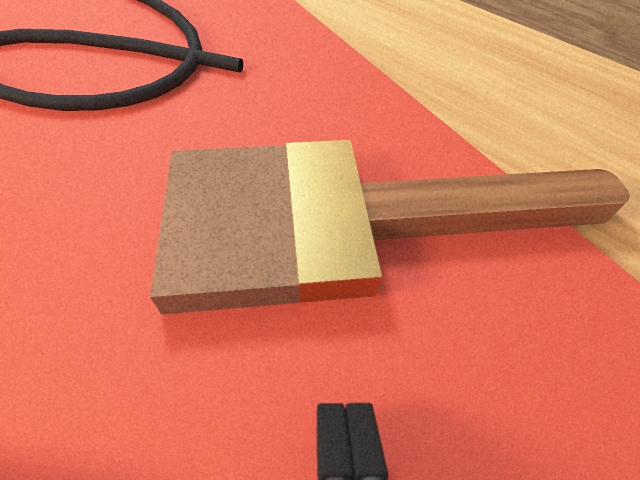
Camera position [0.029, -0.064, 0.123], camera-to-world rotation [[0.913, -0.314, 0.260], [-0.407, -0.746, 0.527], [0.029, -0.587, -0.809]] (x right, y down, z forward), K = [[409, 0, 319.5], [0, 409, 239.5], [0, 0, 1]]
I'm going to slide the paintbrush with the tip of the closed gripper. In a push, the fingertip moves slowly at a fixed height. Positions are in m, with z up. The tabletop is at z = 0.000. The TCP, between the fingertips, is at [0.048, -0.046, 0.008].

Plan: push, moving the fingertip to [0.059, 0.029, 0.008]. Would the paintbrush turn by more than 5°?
Yes
